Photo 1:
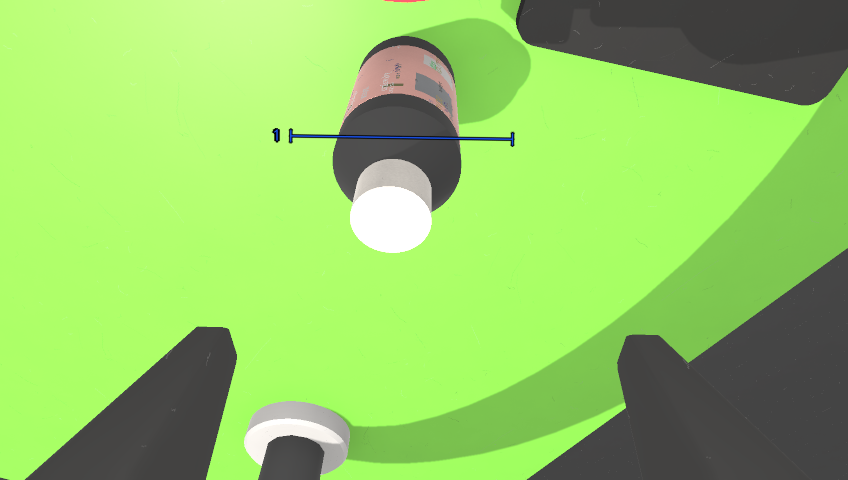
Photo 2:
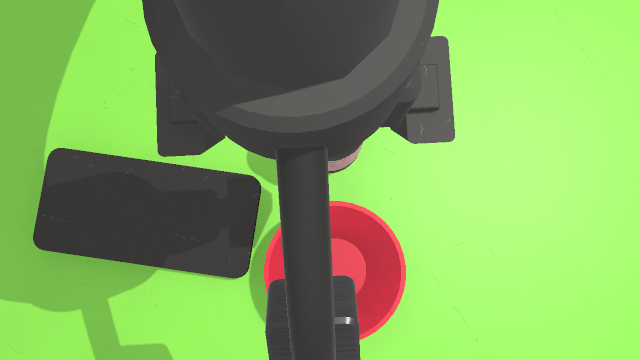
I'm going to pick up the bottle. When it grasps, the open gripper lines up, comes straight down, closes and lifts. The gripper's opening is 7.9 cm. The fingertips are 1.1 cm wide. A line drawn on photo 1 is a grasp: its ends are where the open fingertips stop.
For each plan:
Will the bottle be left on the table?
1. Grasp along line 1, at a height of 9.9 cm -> Yes.
